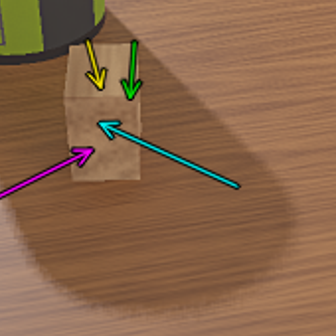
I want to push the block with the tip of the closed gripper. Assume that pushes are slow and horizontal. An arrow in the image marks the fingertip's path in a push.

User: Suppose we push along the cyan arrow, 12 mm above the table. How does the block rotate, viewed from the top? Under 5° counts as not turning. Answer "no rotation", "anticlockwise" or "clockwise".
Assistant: clockwise
